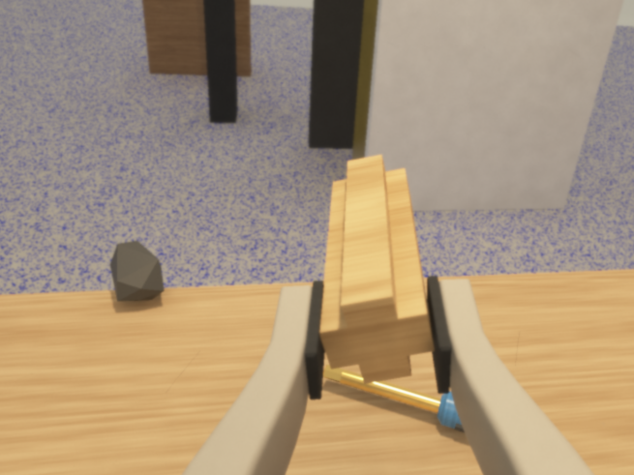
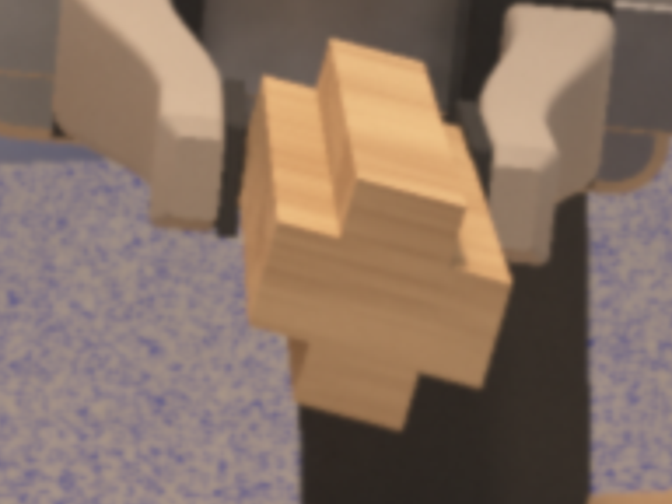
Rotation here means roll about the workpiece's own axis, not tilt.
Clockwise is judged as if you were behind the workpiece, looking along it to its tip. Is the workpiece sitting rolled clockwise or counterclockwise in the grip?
counterclockwise
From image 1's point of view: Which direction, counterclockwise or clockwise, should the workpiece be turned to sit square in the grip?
clockwise
